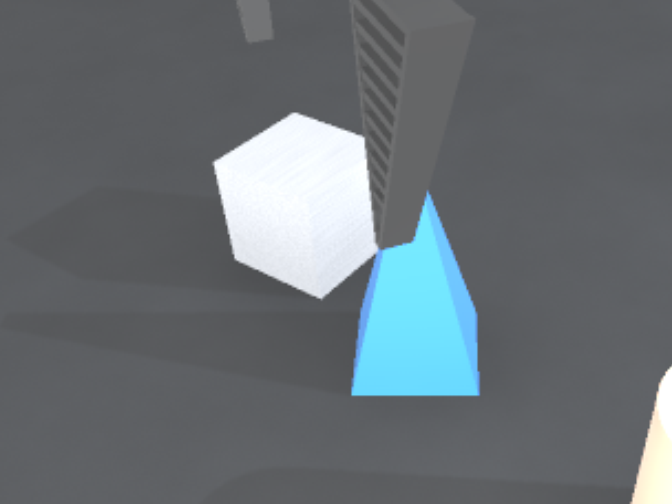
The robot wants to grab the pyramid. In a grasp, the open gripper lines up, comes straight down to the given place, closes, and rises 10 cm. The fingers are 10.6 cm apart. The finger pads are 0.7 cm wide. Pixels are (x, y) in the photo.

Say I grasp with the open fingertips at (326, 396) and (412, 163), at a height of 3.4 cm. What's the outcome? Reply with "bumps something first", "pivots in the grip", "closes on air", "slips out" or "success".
success
